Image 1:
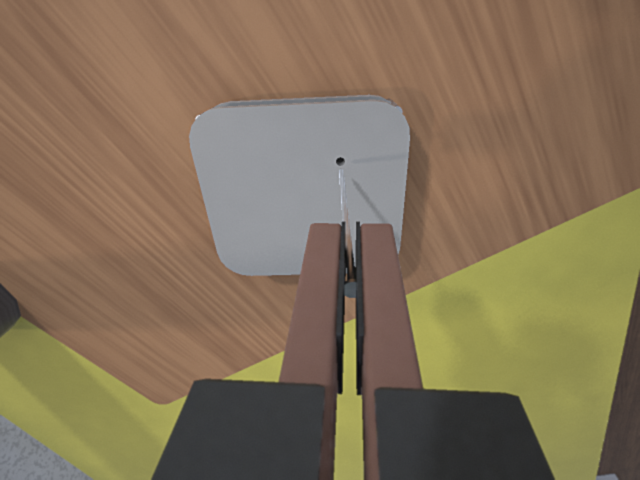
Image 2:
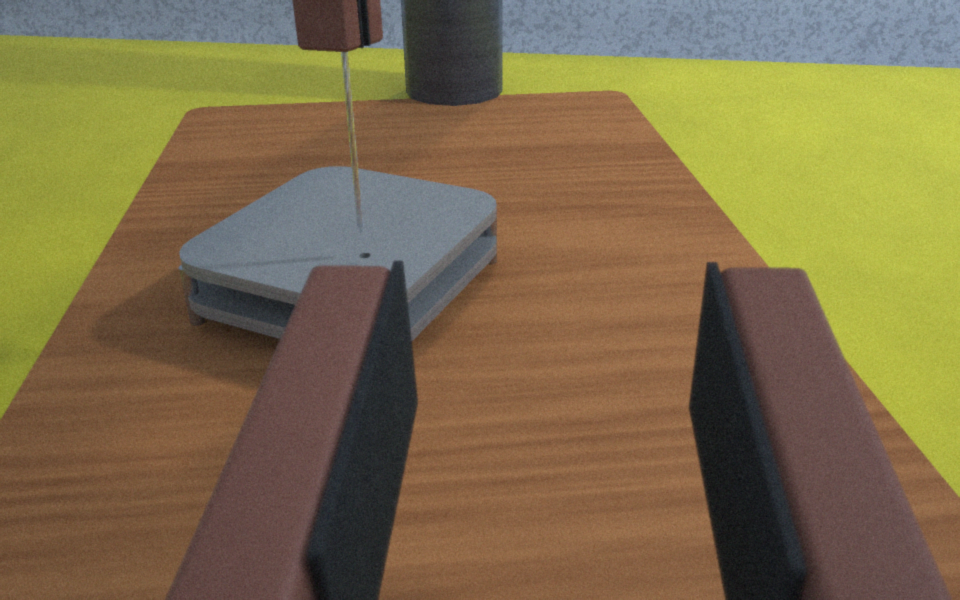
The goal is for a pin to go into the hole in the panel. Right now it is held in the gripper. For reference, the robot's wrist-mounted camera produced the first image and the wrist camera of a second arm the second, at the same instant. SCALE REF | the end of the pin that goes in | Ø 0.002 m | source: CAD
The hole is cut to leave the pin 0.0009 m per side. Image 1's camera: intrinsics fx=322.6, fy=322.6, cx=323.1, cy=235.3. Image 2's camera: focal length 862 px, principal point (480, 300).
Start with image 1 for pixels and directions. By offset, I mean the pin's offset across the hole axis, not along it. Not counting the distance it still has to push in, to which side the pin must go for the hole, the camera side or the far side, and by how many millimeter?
To the camera side, 0.7 mm.
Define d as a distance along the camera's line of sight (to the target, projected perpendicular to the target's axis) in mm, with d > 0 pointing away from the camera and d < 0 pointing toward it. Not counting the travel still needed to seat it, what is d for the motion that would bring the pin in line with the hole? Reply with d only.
-0.7
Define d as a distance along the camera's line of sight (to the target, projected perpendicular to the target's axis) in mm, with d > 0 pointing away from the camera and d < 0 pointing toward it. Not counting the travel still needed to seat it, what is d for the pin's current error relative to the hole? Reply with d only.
0.7
